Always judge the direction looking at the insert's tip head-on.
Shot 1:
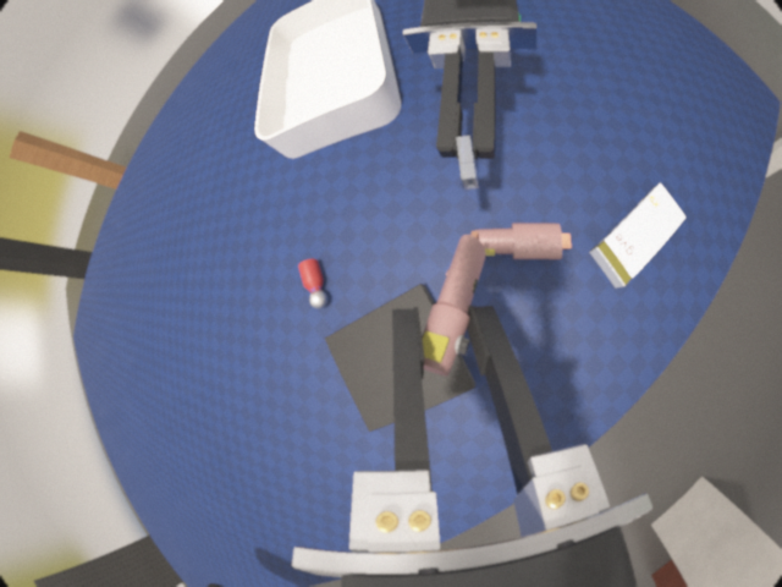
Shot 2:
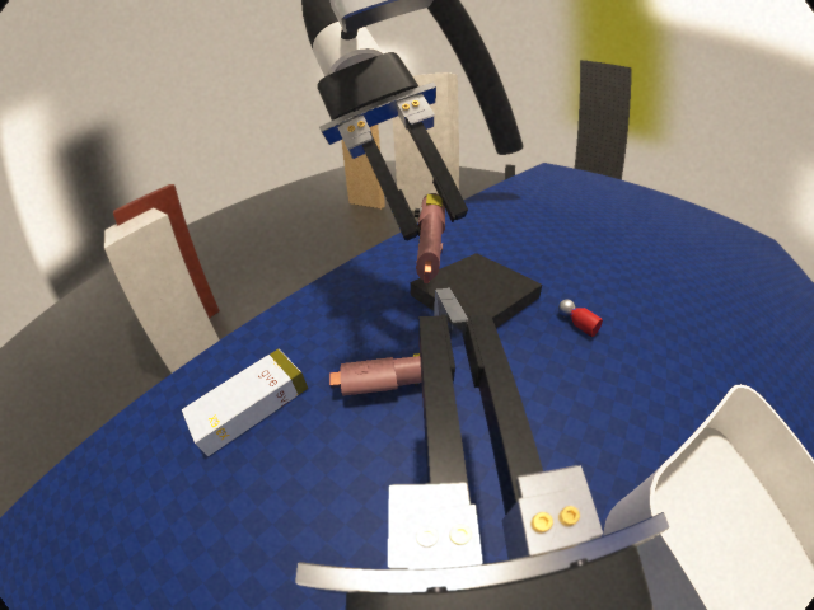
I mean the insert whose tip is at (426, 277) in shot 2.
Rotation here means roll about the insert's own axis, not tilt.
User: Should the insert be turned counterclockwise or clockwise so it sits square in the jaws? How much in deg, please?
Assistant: Counterclockwise, 20°
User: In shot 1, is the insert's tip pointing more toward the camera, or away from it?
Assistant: Away
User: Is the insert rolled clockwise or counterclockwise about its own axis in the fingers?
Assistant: Clockwise
